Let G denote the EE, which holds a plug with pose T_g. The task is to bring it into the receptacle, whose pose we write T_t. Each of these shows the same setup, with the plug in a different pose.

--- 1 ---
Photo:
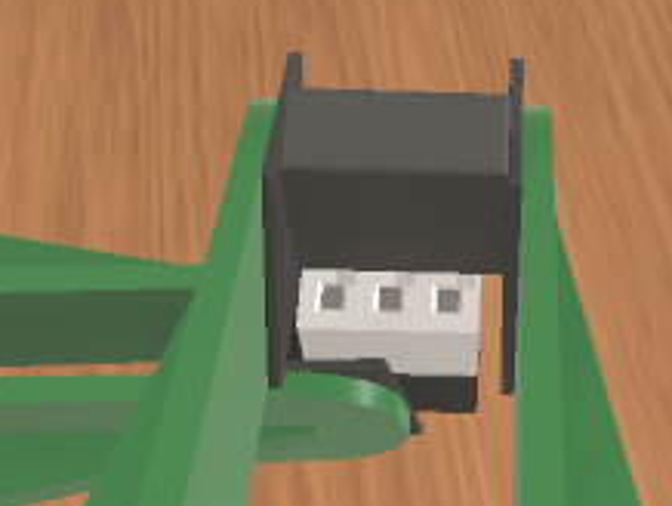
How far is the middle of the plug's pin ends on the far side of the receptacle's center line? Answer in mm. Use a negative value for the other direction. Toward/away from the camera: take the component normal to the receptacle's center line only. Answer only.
-0.3

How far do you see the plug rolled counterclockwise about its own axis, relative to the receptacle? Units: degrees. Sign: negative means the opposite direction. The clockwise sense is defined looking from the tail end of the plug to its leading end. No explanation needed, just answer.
0

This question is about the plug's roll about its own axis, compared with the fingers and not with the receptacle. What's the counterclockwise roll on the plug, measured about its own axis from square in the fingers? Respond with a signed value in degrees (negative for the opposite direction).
0
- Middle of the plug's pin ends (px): (406, 278)
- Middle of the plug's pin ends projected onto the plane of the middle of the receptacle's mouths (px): (407, 299)

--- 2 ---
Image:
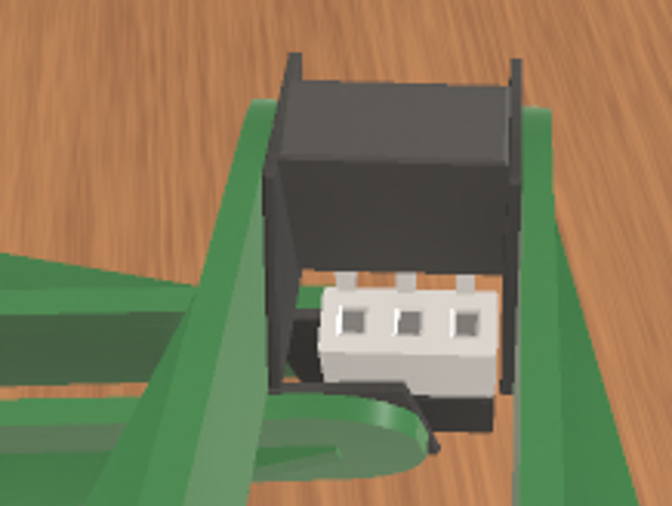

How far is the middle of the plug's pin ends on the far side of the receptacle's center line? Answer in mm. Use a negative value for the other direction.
0.0

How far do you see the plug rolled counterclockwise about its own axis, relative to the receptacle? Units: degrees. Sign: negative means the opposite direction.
0

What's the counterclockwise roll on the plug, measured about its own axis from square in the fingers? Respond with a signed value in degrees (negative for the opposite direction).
0
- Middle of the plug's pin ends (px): (406, 284)
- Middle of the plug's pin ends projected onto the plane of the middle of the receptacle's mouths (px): (409, 321)

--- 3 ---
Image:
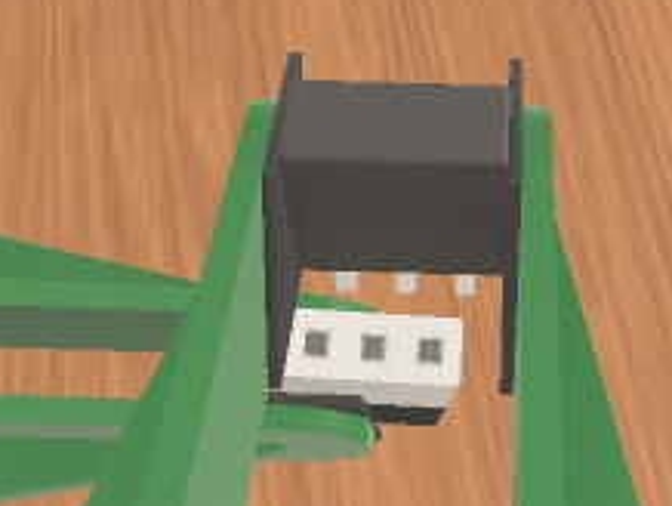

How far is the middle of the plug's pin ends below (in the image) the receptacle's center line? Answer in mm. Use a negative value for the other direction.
-3.3

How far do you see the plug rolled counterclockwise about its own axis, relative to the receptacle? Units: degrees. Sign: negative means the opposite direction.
0

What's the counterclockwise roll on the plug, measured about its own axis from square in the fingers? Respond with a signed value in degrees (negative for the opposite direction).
0
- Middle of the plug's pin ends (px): (406, 284)
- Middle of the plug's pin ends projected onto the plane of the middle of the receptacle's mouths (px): (398, 309)

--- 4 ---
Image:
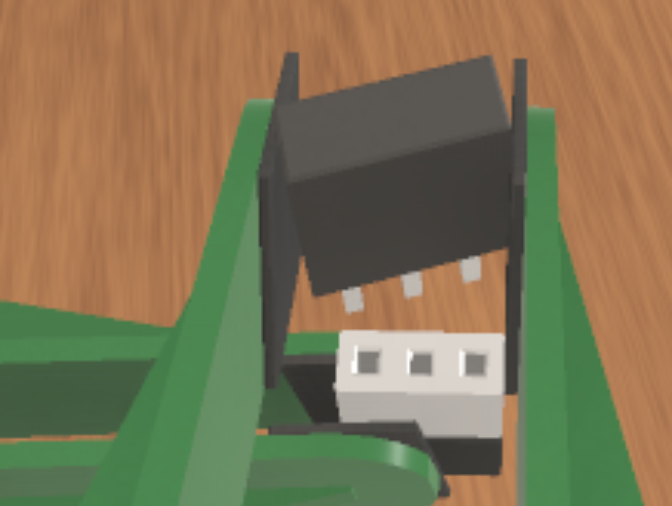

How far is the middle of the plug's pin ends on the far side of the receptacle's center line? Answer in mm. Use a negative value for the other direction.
-1.6

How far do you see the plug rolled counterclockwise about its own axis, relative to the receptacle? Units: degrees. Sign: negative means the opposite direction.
16

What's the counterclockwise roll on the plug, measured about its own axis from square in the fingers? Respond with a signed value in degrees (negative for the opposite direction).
16
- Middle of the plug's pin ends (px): (412, 287)
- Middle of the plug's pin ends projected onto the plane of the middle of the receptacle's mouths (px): (418, 379)

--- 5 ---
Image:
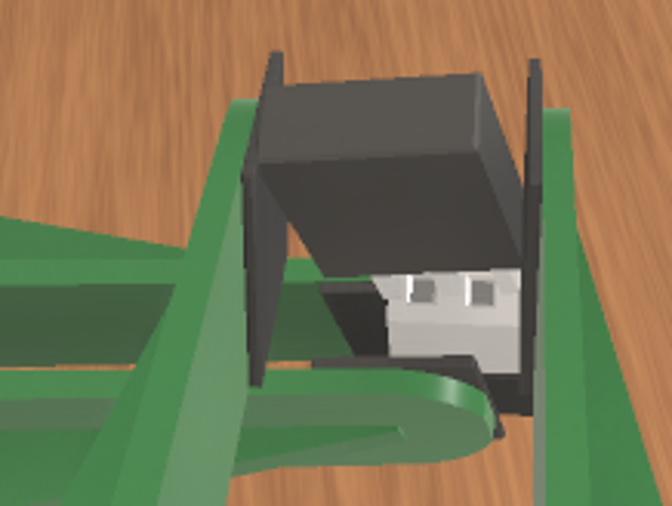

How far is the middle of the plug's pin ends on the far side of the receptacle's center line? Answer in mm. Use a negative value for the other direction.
-0.1

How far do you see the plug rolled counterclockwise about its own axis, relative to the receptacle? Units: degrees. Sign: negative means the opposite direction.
1

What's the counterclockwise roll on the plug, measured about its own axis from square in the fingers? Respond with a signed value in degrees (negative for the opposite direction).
0
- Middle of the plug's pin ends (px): (451, 287)
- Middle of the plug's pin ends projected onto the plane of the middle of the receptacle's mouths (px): (451, 293)

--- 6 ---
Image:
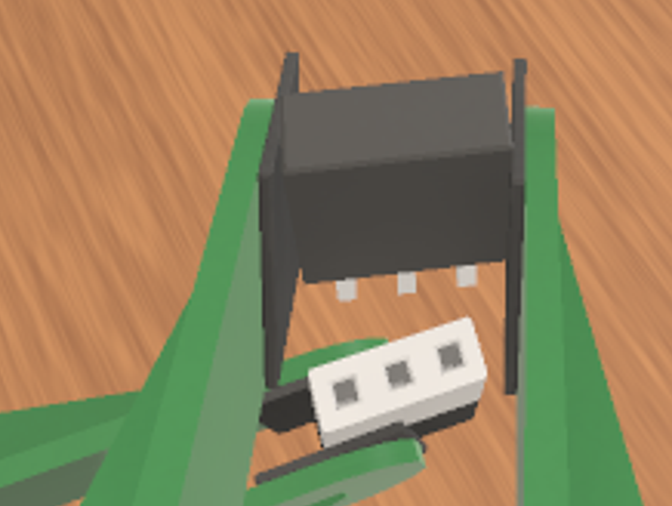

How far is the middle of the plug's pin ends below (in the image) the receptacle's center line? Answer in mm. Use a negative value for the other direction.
-3.9

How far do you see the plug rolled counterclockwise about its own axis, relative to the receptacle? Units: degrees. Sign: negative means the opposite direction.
-12

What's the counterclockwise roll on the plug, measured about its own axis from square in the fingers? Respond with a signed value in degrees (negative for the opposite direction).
8
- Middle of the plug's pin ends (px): (406, 284)
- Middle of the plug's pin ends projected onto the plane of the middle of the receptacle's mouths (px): (402, 329)

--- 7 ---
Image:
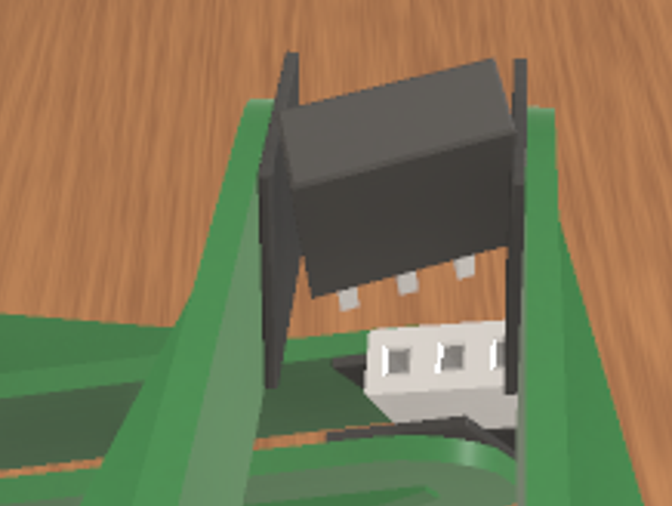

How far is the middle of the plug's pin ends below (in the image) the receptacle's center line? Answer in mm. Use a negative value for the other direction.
-2.5

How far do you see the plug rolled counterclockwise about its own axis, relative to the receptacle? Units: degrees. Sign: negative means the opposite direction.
17

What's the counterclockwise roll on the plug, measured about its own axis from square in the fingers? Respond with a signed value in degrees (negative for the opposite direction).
17
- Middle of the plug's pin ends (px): (406, 284)
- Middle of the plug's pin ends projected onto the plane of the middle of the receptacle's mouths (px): (442, 328)

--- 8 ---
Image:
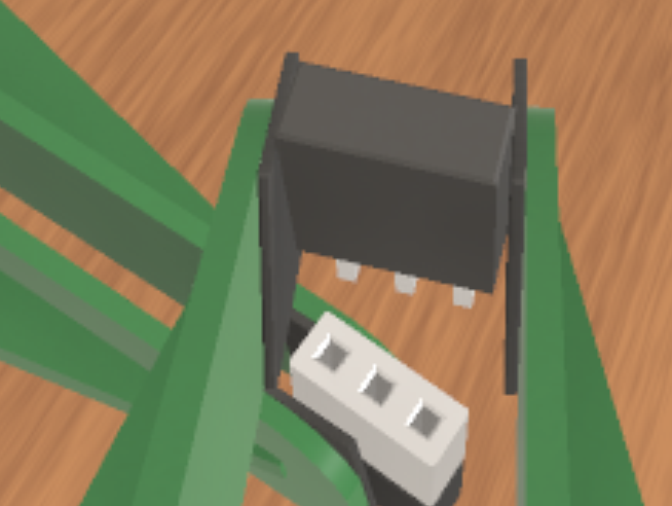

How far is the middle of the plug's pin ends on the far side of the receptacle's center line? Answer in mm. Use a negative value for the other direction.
4.5

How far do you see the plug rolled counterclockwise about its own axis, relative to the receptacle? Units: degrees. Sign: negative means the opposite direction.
21

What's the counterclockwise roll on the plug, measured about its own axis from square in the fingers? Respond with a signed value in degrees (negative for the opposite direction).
-11
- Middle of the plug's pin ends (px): (406, 284)
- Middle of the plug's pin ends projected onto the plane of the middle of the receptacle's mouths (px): (406, 334)
